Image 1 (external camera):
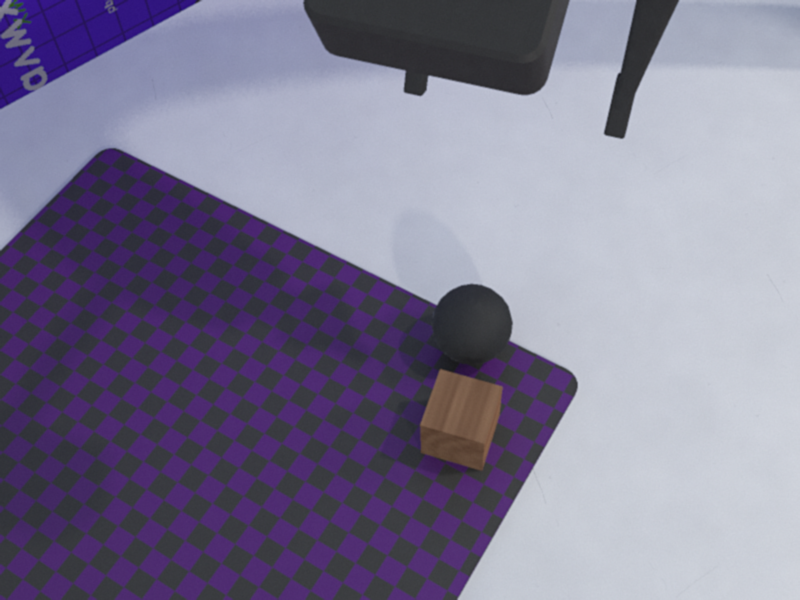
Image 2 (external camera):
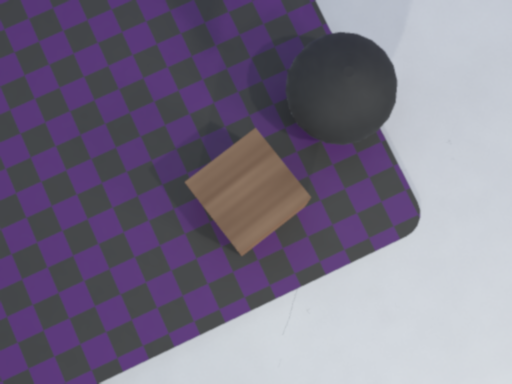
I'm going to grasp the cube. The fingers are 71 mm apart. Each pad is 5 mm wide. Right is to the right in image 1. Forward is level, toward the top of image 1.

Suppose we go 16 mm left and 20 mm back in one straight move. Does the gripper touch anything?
No.
